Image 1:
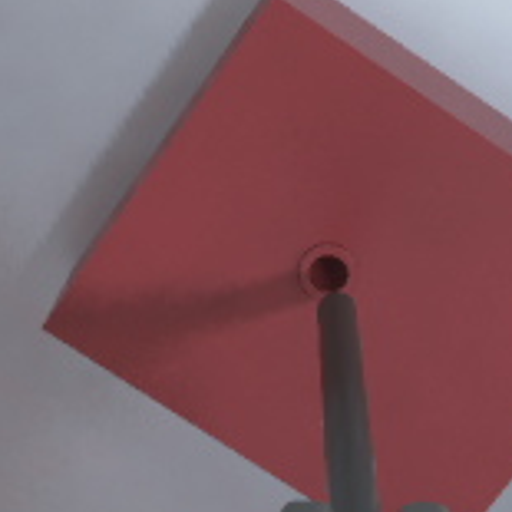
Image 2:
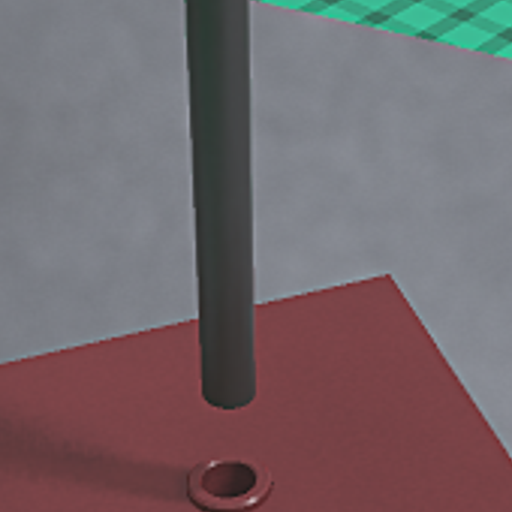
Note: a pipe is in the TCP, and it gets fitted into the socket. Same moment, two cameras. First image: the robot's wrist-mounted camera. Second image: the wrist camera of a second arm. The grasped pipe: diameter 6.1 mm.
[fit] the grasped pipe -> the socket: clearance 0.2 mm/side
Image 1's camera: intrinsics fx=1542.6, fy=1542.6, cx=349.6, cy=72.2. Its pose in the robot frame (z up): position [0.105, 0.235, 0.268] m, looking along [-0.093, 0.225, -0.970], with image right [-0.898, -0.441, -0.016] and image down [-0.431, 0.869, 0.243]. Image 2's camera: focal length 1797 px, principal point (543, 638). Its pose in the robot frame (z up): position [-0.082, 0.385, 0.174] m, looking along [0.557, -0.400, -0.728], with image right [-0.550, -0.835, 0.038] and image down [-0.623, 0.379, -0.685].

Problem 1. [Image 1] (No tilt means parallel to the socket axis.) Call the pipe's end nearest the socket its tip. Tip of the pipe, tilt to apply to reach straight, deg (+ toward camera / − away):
2°
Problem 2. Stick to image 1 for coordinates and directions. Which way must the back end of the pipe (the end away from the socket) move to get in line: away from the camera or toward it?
Away from the camera
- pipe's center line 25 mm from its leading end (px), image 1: (342, 373)
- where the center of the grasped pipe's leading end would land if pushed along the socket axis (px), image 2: (239, 484)
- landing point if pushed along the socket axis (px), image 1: (338, 276)
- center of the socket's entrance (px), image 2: (228, 478)
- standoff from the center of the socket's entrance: 14 mm
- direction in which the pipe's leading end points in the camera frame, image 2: [-0.10, 0.68, 0.72]
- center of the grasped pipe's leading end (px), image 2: (228, 392)
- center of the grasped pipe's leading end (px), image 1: (336, 309)
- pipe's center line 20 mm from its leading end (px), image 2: (224, 244)
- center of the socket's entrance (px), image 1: (328, 274)
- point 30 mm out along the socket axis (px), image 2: (203, 270)
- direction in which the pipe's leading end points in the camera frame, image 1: [-0.04, -0.21, 0.98]
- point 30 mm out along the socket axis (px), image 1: (321, 350)
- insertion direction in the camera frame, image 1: [0.02, -0.24, 0.97]
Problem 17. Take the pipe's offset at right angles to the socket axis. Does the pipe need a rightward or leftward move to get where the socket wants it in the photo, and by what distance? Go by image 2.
Leftward, 1 mm
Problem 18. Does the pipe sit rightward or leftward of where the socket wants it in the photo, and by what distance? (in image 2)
Rightward, 1 mm
